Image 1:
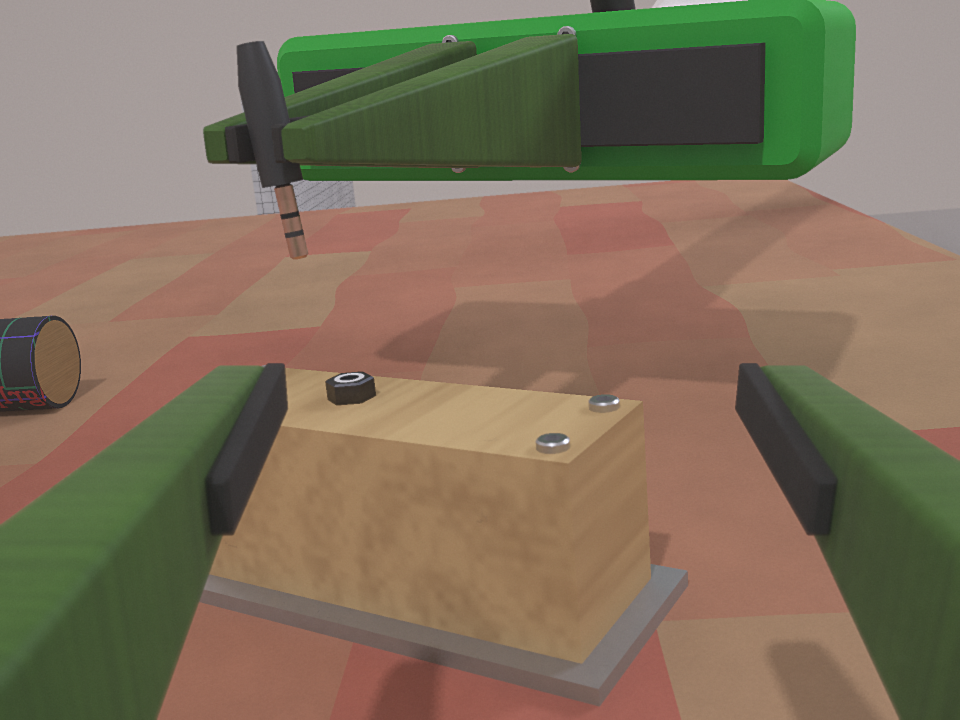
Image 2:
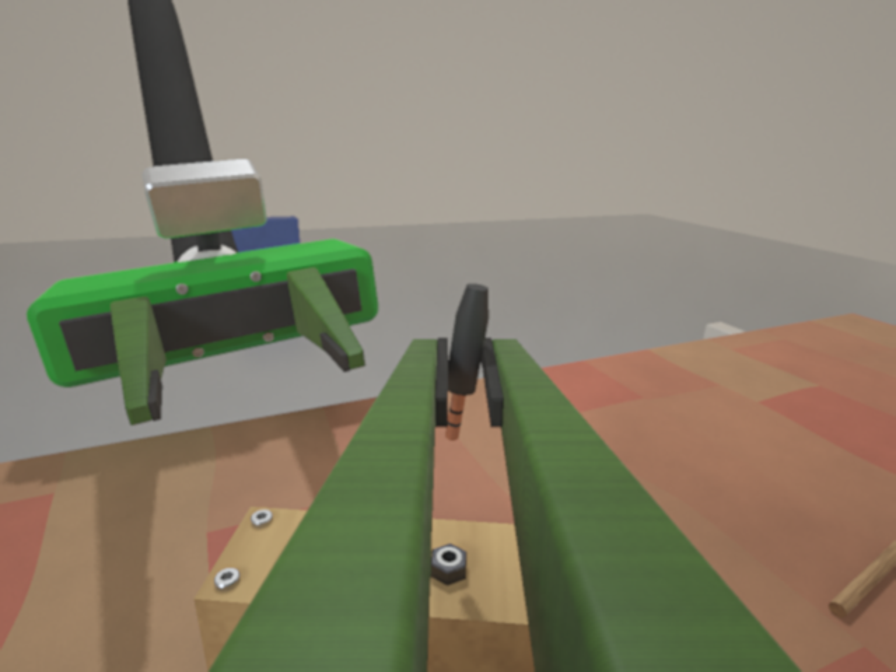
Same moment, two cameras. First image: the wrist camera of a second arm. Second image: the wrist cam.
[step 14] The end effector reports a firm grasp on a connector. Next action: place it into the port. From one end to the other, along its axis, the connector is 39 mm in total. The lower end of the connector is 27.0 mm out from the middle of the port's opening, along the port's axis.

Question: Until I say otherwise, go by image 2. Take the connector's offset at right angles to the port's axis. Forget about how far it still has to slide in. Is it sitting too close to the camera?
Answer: No
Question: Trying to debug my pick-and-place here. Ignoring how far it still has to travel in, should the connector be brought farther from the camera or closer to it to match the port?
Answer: Closer
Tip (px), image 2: (451, 438)
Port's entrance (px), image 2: (449, 556)
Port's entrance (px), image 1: (349, 377)
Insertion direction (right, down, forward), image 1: [0.09, 0.96, 0.27]
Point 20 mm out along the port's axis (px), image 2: (451, 489)
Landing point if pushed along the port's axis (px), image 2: (448, 525)
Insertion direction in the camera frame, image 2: [-0.03, 0.93, 0.36]
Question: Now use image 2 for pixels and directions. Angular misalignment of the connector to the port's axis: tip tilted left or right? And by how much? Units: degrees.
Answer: 6.5° left
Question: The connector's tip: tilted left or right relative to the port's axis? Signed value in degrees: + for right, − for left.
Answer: -6.5
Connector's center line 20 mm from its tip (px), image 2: (463, 365)
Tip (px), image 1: (299, 258)
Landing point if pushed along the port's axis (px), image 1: (318, 394)
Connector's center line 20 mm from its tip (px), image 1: (275, 151)
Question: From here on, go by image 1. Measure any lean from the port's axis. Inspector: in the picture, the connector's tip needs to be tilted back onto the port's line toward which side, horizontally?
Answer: Left
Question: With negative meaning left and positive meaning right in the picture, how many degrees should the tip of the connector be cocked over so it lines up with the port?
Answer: -5.2°
